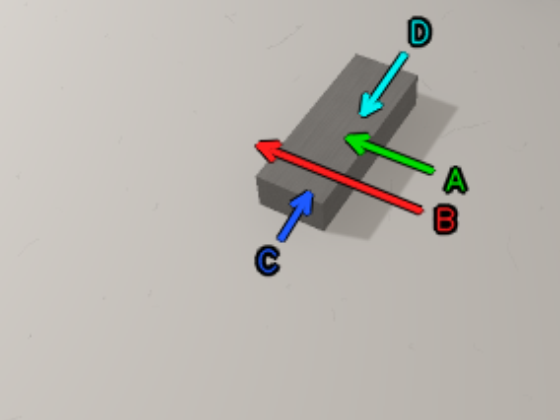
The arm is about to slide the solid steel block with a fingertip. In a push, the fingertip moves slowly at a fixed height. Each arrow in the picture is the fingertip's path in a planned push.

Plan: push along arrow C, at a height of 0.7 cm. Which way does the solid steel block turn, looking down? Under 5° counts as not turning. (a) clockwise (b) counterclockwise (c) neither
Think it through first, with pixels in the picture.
The push goes from (281, 238) to (308, 194).
In the picture, it goes mostly up.
The center of mass is at (341, 137).
The push's line passes through the center of mass.
Pushing up, through the center of mass, slides it with almost no turn.
Answer: c
